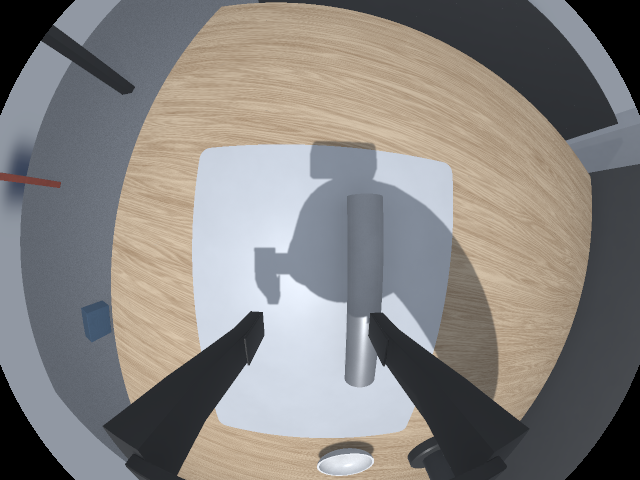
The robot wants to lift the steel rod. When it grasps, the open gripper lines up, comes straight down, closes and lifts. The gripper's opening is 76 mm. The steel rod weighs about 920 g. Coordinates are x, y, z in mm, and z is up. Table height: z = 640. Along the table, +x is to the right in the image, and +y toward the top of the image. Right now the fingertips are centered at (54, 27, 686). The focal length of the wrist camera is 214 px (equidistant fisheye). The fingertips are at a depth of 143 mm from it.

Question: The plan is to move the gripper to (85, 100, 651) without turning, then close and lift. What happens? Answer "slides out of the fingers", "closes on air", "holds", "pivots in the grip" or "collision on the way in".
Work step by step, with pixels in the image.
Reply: Open fingertips: (307, 223) and (396, 225)
Their height above the table: 11 mm
Way in: clear.
The fingers overlap it by 19 mm from their tips.
Width at the pads: 30 mm
Once gripped, the pads press on it head-on.
Weight: about 920 g
Center of mass: (364, 299), 63 mm horizontally from the middle of where it's gripped
That's more twist than the pads can resist.
Answer: pivots in the grip

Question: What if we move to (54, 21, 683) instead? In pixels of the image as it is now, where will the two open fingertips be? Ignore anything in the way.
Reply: (265, 329) and (367, 330)

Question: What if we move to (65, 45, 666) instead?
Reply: (281, 293) and (377, 293)
